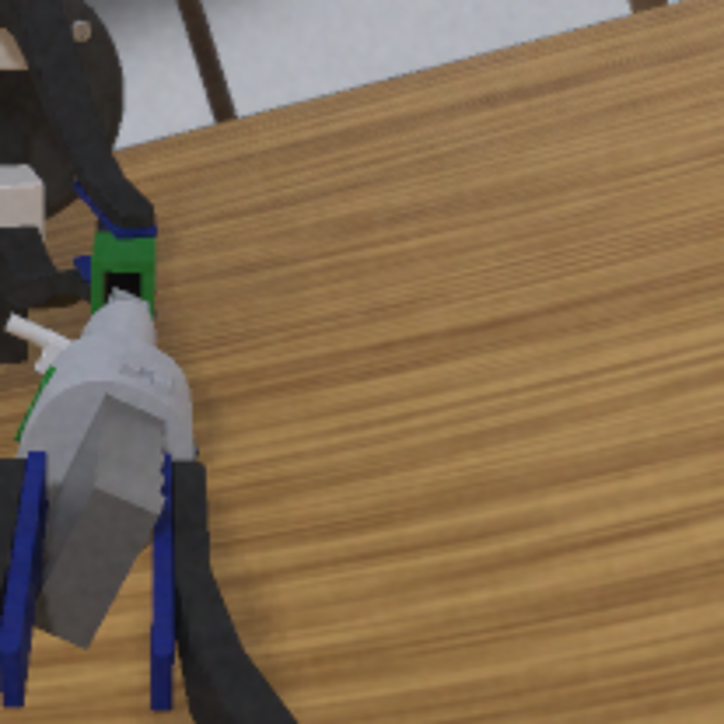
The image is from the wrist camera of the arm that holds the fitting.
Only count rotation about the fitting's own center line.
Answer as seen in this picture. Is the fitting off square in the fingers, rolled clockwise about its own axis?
Yes
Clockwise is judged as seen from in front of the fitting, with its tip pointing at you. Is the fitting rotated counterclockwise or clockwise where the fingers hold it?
Counterclockwise
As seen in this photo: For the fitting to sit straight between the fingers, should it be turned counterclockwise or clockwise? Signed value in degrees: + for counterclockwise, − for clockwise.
25.0
